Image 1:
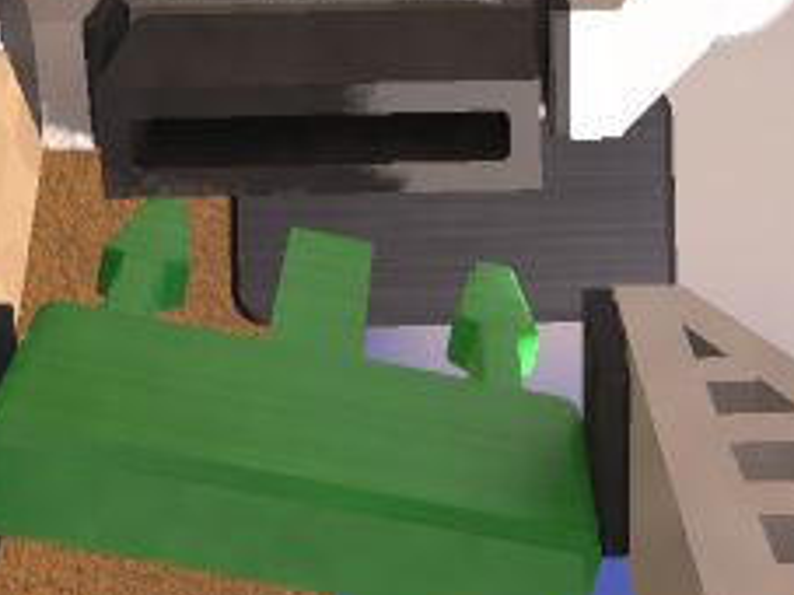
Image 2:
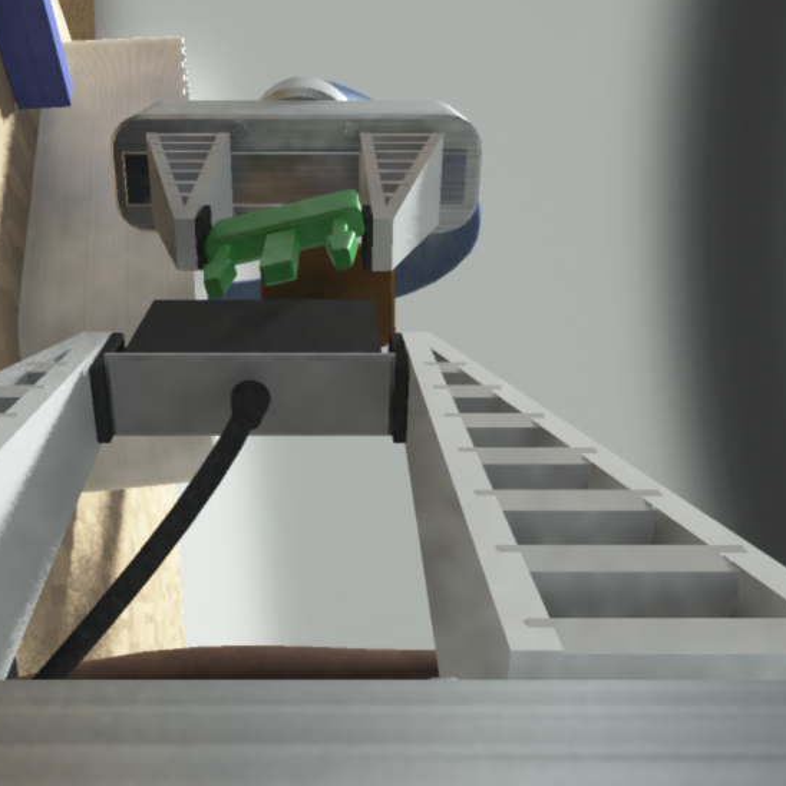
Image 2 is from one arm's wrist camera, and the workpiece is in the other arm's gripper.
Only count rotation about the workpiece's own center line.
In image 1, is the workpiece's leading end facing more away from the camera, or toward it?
away
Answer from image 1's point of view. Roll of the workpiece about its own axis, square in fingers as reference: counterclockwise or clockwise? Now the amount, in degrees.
clockwise, 13°
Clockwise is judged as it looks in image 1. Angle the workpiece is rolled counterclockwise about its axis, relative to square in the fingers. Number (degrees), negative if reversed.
-13
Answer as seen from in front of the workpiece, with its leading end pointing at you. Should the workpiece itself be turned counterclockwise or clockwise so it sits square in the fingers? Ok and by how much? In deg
clockwise, 13°
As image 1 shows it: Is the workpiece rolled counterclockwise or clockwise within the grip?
clockwise
